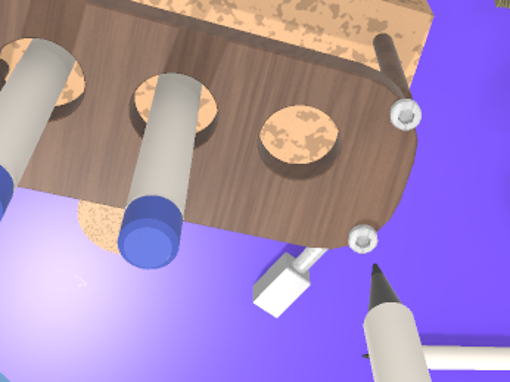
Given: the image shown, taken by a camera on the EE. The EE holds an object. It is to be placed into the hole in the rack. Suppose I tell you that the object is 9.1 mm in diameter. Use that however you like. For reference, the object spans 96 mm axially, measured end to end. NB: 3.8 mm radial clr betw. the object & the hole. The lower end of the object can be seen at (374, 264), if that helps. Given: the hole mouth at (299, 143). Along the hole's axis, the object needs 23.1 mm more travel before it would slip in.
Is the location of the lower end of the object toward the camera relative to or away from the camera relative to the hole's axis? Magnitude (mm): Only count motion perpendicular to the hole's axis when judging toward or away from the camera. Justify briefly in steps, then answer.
Leading end at (374, 264), hole at (299, 143)
Gap along the axis ≈ 23.1 mm
Pushed straight in, it lands at (364, 208)
Its miss has a component of 72.8 px away from the camera
Scale that way ≈ 4.23 px/mm
Offset = 72.8 / 4.23 = 17.2 mm
Answer: 17.2 mm away

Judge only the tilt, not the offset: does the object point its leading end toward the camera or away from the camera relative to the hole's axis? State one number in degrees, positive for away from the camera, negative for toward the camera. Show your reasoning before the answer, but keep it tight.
Leading end at (374, 264)
30 mm back along its center line: (397, 357)
If it were straight, that would be at (392, 357)
The difference has a component of 0.0 px away from the camera
At about 4.69 px/mm, that's 0.0 / 4.69 = 0.0 mm
Its tail end leans asin(0.0 / 30) = 0° that way
Answer: 0
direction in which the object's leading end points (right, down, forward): [-0.19, -0.49, 0.85]
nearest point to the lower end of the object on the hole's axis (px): (304, 195)
